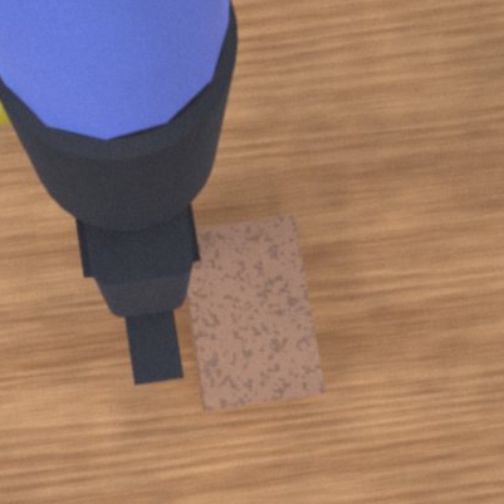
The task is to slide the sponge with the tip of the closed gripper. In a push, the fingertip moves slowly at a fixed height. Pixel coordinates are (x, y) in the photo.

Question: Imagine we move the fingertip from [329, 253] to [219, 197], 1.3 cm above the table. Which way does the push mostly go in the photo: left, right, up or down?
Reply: left

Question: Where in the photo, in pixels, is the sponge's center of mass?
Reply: [247, 315]

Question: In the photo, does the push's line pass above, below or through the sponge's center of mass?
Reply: Above it

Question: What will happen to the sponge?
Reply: It slides, and turns counterclockwise by about 30° (seen from above).
